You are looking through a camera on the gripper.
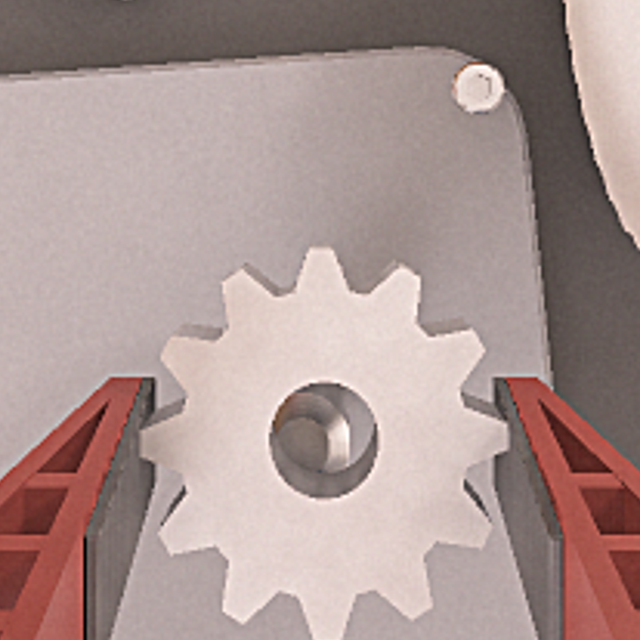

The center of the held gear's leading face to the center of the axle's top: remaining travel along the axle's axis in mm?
Hard to tell from nearly end-on: about 0 to 12 mm. A look from the side would help.
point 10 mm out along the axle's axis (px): (300, 471)
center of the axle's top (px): (302, 447)
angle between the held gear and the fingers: 13°
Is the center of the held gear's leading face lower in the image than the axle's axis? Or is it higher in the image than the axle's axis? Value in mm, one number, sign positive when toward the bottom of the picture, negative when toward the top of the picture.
-3
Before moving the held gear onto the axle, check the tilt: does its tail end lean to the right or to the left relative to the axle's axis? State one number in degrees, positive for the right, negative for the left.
0
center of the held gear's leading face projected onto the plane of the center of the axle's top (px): (324, 418)
